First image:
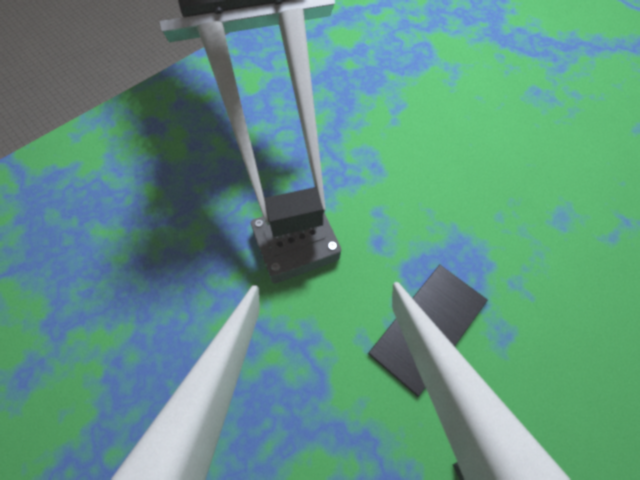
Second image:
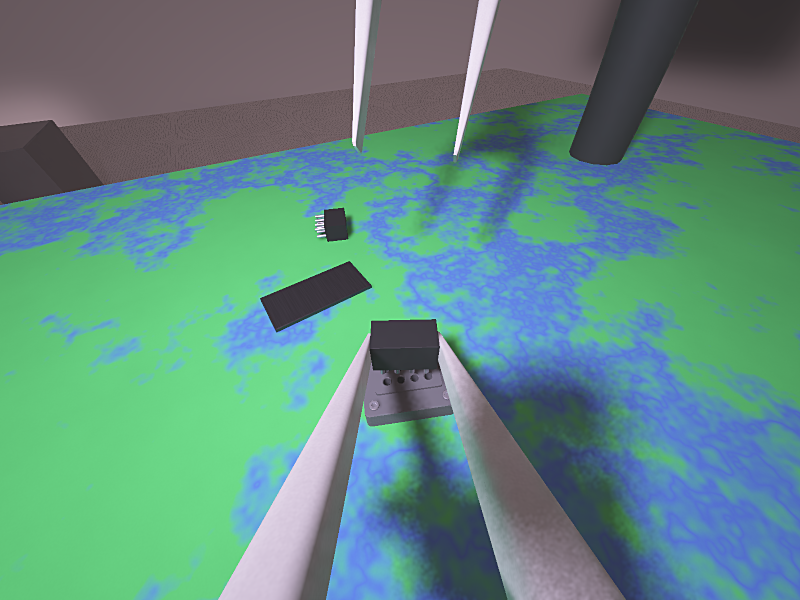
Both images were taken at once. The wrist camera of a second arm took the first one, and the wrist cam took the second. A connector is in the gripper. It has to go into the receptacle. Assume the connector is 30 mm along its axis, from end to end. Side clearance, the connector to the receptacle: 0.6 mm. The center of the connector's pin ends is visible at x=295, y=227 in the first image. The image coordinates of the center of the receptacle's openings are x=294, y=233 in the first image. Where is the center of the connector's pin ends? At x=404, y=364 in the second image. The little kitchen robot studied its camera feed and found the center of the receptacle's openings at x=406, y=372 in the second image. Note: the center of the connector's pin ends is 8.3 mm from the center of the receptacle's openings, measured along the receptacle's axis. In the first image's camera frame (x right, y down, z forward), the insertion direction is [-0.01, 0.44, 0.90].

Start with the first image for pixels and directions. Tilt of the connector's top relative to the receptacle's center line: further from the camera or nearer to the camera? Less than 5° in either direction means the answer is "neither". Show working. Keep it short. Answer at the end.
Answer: If it were straight, the connector would be seen about 28° from end-on
It's seen about 28° from end-on
Its top leans 28 - 28 = 0°
=> neither

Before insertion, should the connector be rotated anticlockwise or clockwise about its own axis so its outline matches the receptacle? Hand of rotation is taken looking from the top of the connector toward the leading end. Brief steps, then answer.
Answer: Across its leading end, its midline runs from x=276, y=231 to x=314, y=222
Matched to the receptacle, that would run from x=277, y=233 to x=314, y=220
So it's rolled about 7° clockwise
=> Anticlockwise
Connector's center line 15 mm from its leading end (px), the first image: x=294, y=215
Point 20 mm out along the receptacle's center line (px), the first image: x=292, y=218
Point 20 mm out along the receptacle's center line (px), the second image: x=406, y=353
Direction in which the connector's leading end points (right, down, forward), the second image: [0.02, 0.68, 0.73]
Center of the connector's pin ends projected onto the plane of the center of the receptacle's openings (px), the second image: x=404, y=372
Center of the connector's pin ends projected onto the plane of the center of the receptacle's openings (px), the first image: x=296, y=232
